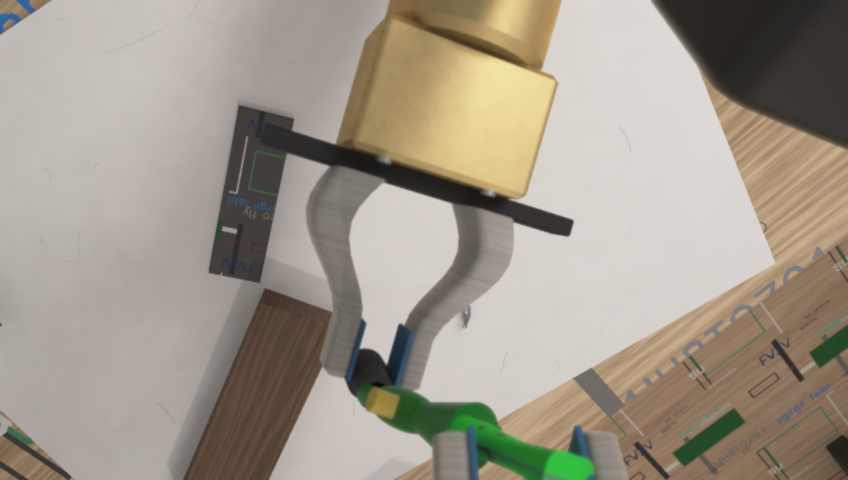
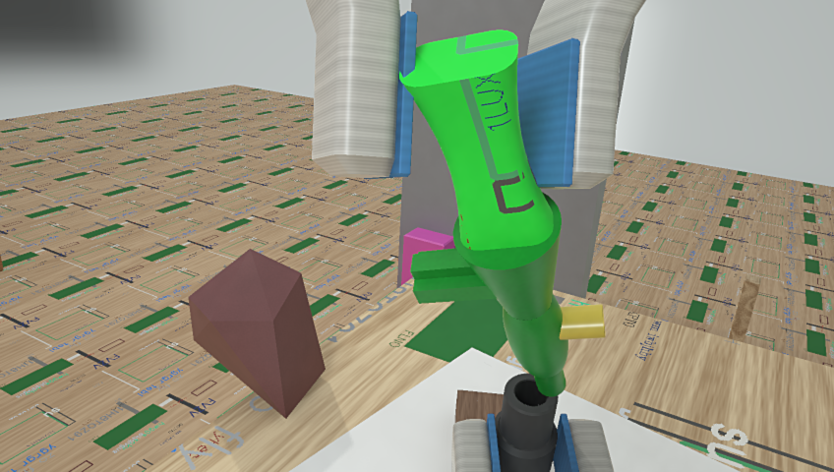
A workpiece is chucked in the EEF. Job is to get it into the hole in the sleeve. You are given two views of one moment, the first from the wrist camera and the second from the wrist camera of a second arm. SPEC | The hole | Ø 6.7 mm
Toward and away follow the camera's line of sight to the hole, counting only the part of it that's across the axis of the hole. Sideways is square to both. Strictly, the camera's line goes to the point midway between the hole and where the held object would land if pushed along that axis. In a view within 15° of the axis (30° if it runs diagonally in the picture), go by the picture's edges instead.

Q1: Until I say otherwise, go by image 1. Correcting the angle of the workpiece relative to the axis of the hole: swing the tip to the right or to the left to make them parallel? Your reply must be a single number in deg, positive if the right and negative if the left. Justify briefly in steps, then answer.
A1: Tip at (365, 393)
50 mm back along its center line: (471, 437)
If it were straight, that would be at (403, 474)
The difference has a component of 78.9 px to the right
At about 4.5 px/mm, that's 78.9 / 4.5 = 17.5 mm
Its tail end leans asin(17.5 / 50) = 20° that way, so its tip points to the left
Final answer: 20
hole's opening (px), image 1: (376, 393)
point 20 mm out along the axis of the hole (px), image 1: (389, 419)
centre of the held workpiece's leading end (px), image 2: (551, 383)
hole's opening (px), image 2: (531, 392)
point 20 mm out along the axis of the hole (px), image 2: (543, 322)
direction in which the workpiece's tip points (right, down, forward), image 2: [0.29, 0.63, 0.72]
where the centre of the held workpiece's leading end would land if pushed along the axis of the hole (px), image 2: (549, 392)
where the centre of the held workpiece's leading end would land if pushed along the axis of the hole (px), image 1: (363, 390)
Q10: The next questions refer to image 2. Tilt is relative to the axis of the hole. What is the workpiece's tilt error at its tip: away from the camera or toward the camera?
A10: The tip is off by 17° away from the camera.
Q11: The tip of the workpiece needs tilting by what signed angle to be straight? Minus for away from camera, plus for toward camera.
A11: +17°
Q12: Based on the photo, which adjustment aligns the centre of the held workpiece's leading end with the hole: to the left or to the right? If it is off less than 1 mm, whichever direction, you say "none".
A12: left
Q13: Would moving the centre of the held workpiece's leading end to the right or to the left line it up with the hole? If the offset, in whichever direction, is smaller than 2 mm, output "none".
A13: left
